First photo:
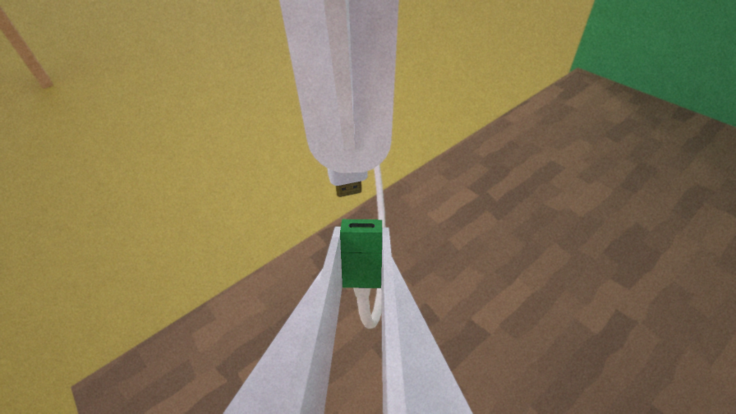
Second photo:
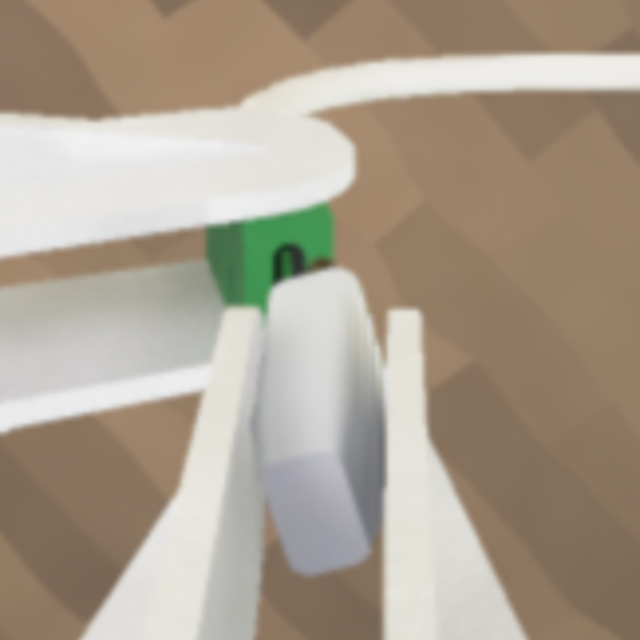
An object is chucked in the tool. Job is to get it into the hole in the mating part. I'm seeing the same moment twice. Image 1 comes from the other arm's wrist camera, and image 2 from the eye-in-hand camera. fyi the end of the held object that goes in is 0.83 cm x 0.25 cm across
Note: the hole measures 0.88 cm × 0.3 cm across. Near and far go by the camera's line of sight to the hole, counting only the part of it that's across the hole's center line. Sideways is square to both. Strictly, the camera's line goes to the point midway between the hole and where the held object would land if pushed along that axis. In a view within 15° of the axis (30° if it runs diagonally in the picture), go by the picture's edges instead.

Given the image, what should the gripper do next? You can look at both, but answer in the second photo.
Swing the object's back end 13° to the right and 7° further from the camera, pivoting on its tip. Twist it 17° clockwise, as seen from its back end. Shift the object 2.9 mm to the left and 3.0 mm further from the camera. Then push it straight in.
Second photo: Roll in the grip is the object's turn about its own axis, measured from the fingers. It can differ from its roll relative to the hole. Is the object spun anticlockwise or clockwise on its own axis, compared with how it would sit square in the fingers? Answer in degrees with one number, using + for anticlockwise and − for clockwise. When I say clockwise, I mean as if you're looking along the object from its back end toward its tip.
17
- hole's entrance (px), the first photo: (361, 225)
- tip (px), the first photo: (349, 193)
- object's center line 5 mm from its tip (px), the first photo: (348, 181)
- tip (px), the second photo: (332, 300)
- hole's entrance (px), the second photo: (289, 288)
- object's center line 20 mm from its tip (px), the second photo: (323, 412)
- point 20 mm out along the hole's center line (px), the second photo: (337, 392)
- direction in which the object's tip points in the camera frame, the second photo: [0.02, -0.37, 0.93]
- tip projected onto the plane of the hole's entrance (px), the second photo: (304, 246)
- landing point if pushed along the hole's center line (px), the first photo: (350, 223)
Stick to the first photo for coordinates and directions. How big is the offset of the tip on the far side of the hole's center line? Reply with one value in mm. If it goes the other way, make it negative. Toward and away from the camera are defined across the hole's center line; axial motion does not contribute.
1.7
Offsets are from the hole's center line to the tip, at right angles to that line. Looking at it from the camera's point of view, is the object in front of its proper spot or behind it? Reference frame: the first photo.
behind
